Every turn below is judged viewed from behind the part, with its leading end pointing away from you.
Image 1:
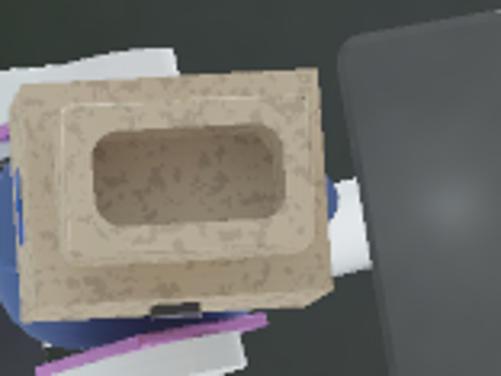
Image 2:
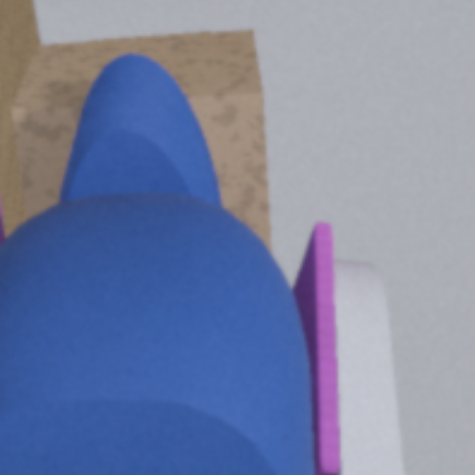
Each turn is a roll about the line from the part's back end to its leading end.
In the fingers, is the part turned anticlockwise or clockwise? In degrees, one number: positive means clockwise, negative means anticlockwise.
-9
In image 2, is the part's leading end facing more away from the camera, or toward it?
away
